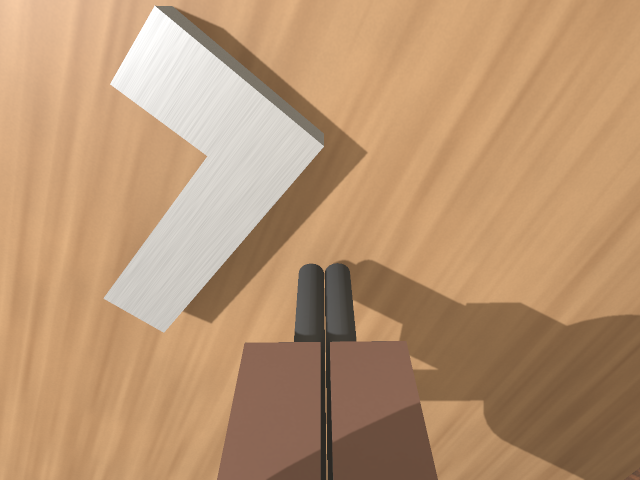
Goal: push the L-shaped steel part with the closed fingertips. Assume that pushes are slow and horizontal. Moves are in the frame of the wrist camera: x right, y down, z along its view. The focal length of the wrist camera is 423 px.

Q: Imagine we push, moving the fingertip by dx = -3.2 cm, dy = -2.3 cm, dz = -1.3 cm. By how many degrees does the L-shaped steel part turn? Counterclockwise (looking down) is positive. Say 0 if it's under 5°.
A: 0

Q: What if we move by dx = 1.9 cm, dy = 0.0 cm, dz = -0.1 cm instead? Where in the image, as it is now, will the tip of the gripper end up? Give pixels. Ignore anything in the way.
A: (382, 277)

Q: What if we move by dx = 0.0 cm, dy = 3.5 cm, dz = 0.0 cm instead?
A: (324, 384)

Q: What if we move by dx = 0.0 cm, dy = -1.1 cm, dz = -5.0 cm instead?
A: (326, 245)
